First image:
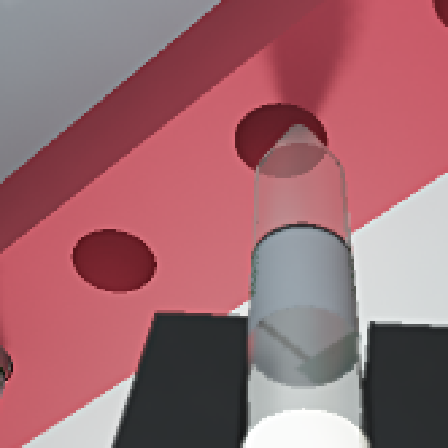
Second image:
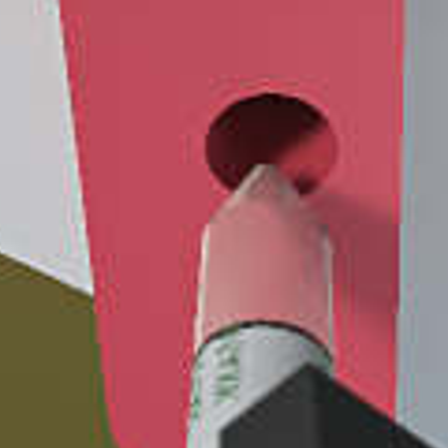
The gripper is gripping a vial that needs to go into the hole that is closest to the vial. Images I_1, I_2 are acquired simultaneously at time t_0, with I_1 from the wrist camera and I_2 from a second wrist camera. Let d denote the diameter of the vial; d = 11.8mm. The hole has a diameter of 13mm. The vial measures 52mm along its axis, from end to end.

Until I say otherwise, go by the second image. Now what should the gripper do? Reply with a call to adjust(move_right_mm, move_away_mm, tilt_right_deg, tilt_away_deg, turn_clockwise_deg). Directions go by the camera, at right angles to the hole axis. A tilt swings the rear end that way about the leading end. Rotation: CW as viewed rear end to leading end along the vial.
adjust(0.3, -3.0, 0, -3, 0)
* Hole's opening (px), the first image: x=280, y=141
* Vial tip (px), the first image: x=298, y=133
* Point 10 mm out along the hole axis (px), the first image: x=277, y=187
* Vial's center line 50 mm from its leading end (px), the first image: x=305, y=430
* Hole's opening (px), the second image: x=270, y=149
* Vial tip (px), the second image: x=266, y=175
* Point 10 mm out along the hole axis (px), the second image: x=270, y=211
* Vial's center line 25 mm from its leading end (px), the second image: x=263, y=360
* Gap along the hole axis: 0.02 cm
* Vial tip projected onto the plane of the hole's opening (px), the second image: x=266, y=174
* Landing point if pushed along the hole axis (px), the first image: x=298, y=132
